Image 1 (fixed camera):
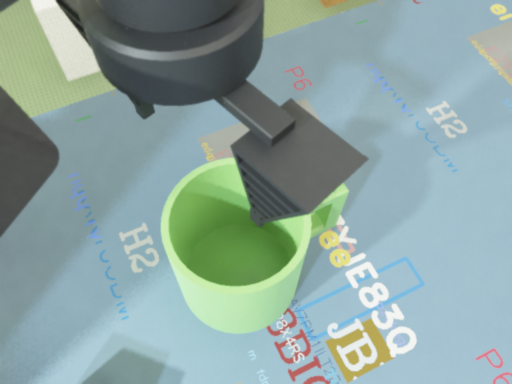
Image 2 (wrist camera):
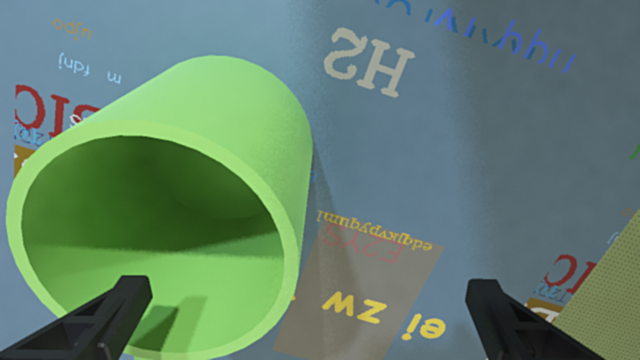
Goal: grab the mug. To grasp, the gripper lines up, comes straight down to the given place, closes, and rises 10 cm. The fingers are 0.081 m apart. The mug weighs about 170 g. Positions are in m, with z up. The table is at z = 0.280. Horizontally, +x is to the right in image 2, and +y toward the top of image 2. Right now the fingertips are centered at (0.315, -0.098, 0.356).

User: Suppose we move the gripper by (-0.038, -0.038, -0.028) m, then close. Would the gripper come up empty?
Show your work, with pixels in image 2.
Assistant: Open fingertips: (93, 316) and (319, 319)
Their height above the table: 0.048 m
Way in: clear.
The fingers overlap it by 0.017 m from their tips.
Width at the pads: 0.011 m
Once gripped, the pads press on it about 5° from head-on.
Weight: about 170 g
Center of mass: (200, 195), 0.043 m horizontally from the middle of where it's gripped
The pads can hold that.
Answer: No

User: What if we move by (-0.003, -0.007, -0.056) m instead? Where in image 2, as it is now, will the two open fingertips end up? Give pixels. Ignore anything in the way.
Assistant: (202, 205) and (414, 206)

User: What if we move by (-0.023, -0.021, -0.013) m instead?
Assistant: (106, 311) and (368, 315)

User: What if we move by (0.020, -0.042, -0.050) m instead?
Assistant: (264, 288) and (466, 290)
